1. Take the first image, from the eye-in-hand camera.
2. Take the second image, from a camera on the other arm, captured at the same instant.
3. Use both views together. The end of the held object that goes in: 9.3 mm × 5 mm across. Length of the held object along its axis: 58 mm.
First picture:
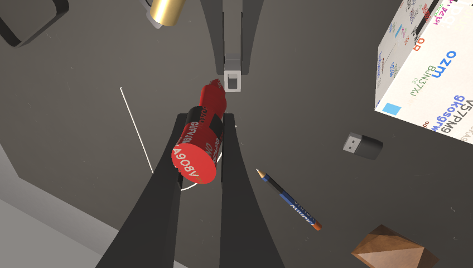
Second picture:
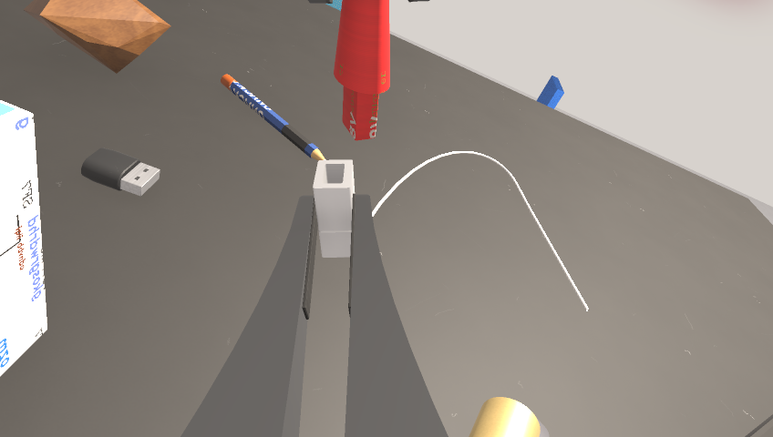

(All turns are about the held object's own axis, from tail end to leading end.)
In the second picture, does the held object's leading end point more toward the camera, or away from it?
Away

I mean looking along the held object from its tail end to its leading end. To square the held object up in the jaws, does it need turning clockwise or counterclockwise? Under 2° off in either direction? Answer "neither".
Clockwise

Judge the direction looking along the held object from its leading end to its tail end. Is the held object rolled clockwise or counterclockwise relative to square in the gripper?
Clockwise

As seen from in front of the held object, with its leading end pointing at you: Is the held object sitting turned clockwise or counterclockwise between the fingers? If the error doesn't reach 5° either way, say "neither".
Clockwise

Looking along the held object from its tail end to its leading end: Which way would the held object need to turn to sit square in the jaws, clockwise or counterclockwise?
Clockwise
